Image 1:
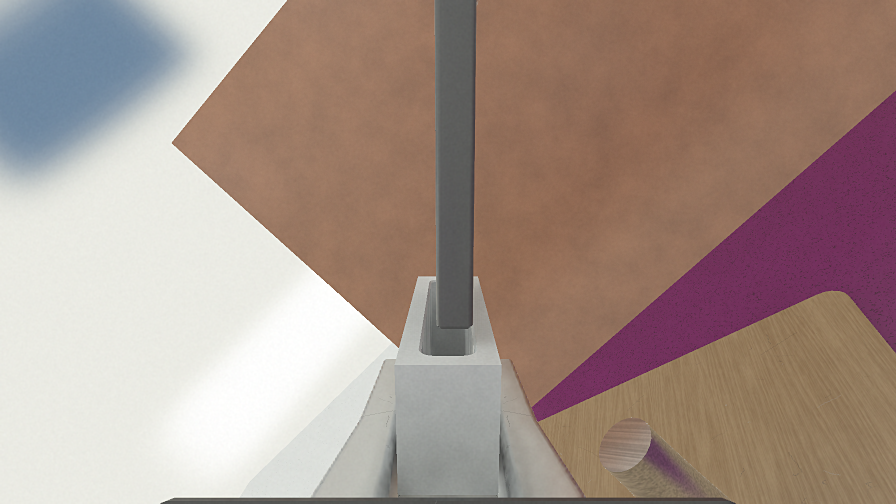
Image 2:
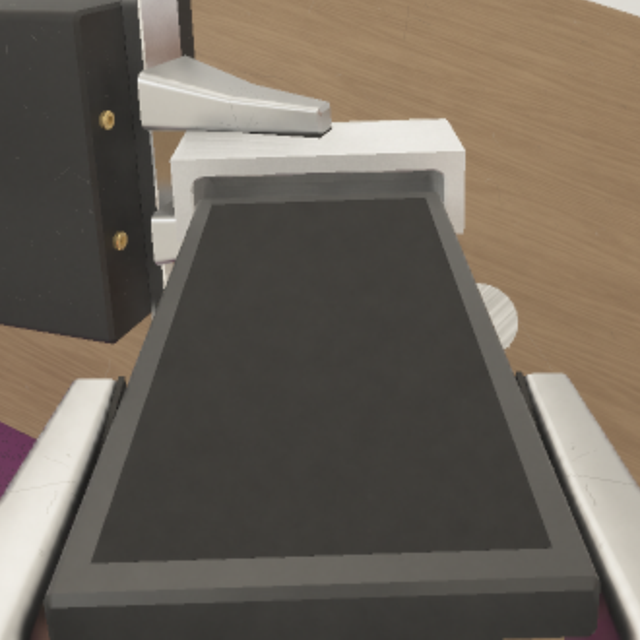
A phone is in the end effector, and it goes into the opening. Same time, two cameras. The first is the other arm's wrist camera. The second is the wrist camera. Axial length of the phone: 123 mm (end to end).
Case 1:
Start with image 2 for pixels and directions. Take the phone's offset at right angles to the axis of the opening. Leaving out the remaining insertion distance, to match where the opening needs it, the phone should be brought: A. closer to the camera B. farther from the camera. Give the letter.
A
